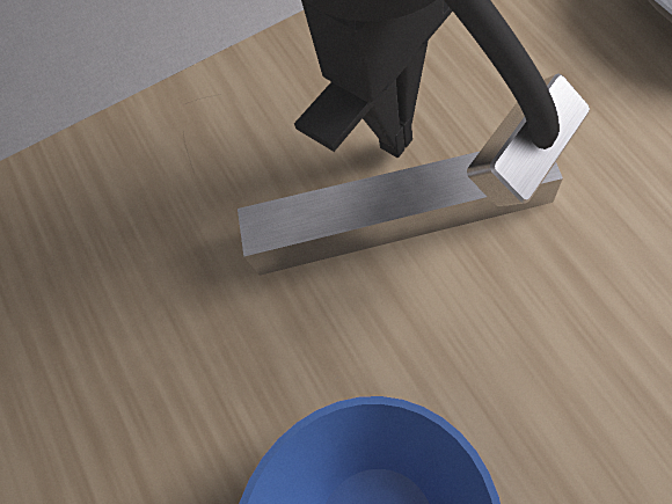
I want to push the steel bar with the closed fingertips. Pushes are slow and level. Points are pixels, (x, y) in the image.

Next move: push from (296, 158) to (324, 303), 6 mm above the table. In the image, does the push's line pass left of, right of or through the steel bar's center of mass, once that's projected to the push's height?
Left of it

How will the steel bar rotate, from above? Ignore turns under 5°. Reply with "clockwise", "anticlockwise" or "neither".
anticlockwise
